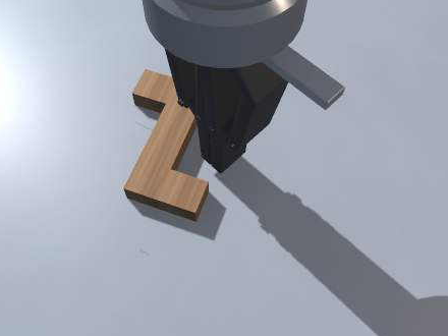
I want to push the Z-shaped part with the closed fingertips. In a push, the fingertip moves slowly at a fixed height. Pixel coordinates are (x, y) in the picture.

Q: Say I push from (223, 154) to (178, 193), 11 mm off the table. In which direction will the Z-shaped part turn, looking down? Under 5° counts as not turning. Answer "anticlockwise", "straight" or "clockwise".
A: clockwise
